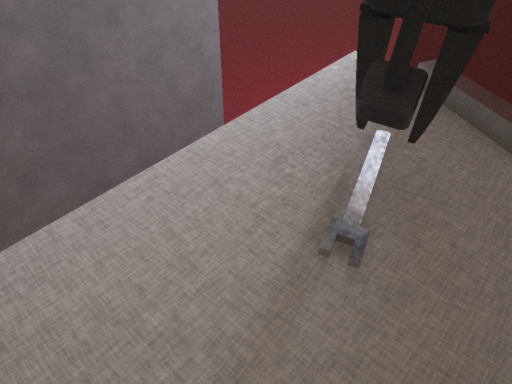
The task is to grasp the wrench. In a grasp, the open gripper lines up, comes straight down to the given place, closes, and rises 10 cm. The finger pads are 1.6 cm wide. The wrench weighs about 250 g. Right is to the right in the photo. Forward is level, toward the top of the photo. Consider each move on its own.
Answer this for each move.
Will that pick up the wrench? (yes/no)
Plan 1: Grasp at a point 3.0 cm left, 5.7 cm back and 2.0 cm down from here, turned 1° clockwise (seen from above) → no
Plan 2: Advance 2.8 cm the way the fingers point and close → yes
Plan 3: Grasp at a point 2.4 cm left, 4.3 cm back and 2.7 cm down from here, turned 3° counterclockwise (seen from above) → yes
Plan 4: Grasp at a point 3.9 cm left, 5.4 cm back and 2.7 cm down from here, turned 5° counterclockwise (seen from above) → yes
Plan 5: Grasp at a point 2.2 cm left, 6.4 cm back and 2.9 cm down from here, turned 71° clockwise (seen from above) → no
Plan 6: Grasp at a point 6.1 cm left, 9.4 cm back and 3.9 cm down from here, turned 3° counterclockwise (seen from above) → no
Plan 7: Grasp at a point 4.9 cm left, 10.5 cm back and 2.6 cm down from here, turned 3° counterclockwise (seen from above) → yes
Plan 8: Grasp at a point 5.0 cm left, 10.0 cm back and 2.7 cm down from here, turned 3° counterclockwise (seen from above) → yes
